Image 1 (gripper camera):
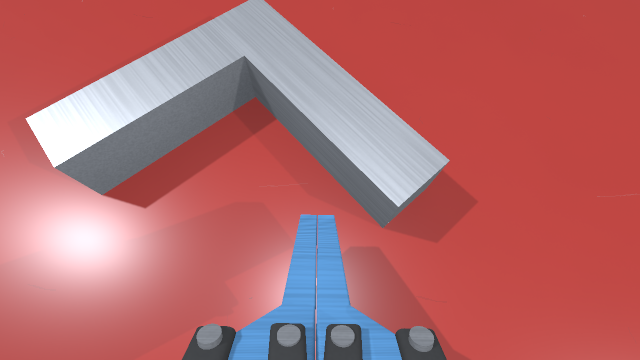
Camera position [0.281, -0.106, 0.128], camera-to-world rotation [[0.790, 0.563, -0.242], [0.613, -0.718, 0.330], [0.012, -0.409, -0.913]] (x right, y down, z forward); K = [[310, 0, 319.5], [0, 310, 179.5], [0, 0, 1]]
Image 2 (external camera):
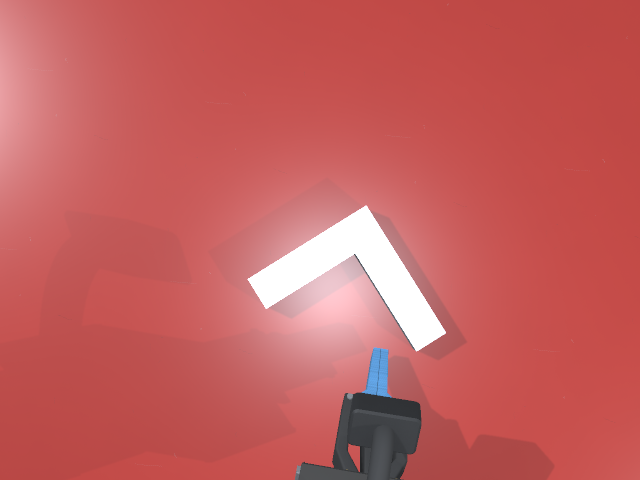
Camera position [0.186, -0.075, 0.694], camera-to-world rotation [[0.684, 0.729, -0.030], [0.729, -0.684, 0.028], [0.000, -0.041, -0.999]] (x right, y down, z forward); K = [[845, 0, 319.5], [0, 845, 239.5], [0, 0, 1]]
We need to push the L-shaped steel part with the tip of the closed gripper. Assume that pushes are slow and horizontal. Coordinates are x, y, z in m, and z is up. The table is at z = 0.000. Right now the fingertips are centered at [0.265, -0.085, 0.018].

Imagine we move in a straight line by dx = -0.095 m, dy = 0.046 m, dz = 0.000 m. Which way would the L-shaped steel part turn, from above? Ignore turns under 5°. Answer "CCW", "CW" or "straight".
straight

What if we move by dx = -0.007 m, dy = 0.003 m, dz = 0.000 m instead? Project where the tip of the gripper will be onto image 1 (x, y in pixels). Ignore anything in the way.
[307, 217]

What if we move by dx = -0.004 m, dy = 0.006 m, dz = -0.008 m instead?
[318, 221]

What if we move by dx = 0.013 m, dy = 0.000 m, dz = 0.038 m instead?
[362, 231]
